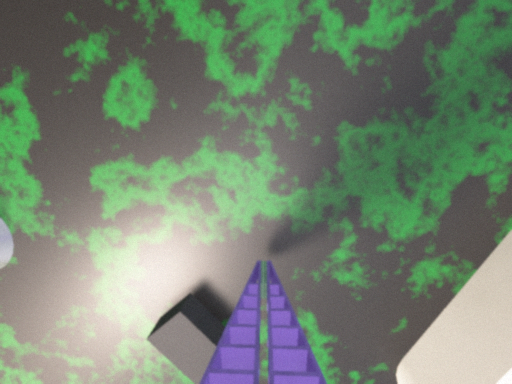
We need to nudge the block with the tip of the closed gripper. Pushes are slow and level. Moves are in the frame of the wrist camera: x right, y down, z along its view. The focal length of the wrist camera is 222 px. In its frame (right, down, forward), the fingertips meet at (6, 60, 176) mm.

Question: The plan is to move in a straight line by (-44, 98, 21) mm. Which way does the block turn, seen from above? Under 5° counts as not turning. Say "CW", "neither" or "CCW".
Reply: CW
